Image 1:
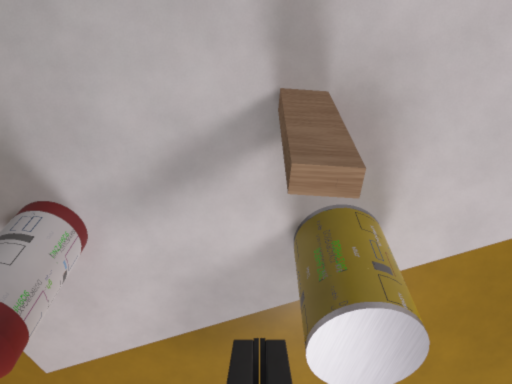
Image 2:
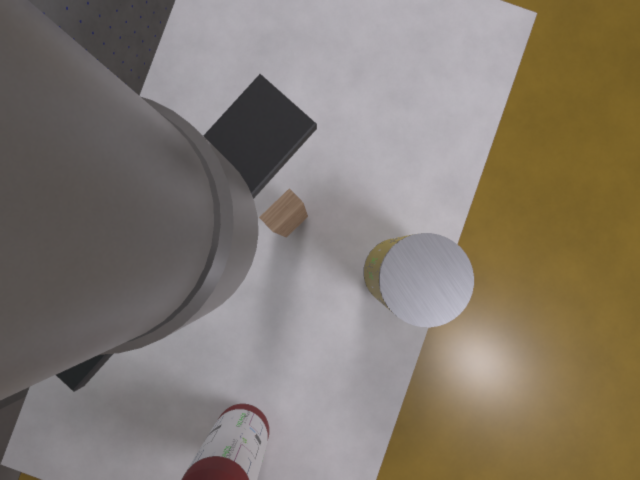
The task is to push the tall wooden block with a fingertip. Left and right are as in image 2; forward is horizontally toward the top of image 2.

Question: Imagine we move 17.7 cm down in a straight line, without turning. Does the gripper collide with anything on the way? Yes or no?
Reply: Yes
